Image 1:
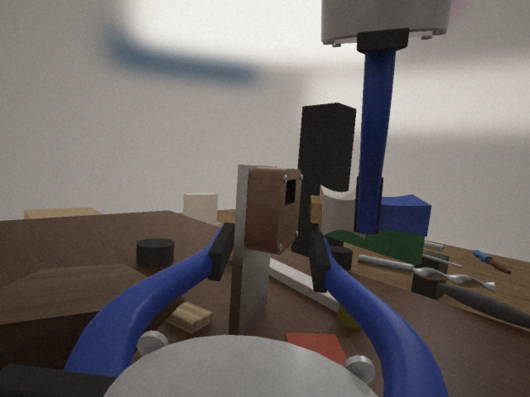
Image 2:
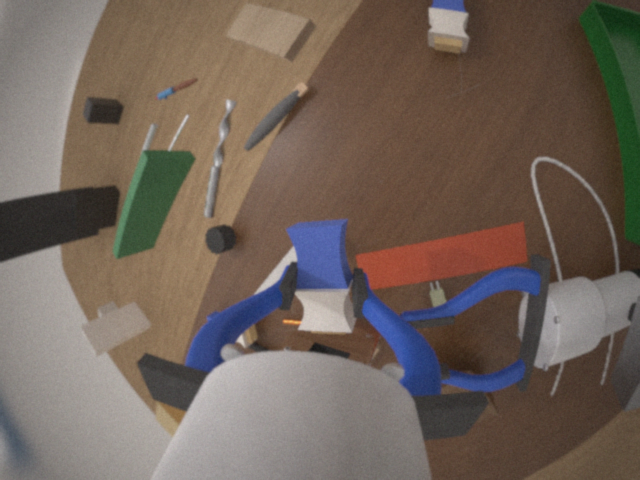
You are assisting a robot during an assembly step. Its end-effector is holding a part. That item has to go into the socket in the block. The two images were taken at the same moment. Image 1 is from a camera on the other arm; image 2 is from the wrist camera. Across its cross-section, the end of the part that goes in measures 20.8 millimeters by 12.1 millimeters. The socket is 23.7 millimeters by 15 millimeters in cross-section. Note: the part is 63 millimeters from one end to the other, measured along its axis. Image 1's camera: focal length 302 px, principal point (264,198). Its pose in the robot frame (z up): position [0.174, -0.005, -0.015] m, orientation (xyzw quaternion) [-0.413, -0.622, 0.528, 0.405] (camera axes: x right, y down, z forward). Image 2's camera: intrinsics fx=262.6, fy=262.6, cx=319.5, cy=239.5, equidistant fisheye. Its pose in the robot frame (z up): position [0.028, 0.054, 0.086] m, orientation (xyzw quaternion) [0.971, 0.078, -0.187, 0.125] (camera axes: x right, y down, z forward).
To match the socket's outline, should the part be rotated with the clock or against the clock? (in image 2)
with
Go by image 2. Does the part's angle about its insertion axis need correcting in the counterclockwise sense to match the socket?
No.
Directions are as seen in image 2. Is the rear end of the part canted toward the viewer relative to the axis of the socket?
no
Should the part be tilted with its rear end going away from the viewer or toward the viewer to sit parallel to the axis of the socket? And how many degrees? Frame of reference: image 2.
2° toward
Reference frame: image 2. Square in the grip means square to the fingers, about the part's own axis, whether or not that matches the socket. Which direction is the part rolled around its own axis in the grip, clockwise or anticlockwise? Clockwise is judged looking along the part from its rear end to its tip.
clockwise
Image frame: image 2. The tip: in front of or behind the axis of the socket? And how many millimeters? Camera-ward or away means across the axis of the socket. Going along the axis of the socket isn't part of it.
9.9 mm behind
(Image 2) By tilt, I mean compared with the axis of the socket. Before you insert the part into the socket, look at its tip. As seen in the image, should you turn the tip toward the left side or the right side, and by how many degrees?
The left side, 13 degrees
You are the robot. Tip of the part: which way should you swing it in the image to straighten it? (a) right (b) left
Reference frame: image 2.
b
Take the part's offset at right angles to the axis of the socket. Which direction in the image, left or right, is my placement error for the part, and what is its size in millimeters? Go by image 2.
Left, 1.0 mm
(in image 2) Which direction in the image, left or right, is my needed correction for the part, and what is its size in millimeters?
Right, 1.0 mm
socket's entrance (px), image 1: (290,191)
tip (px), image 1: (310,208)
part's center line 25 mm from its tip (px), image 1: (352,210)
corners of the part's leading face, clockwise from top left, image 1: (310,195), (311,203), (310,222), (309,213)
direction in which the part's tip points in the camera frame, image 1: [-0.99, -0.05, 0.11]
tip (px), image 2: (330,328)
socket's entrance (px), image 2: (328,354)
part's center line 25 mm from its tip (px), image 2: (326,291)
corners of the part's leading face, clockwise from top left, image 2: (317,322), (348,324), (344,334), (312,332)
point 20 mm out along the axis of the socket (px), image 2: (332,327)
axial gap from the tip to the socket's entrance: 12.4 mm
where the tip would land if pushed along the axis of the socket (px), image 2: (328,344)
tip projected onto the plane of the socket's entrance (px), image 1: (291,206)
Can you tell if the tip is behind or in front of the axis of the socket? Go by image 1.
behind
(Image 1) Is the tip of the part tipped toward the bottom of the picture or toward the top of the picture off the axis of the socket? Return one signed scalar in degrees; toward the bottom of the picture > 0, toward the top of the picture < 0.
+3
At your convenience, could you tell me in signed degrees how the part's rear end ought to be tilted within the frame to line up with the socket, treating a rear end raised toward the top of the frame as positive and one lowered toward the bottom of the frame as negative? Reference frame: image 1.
-3°
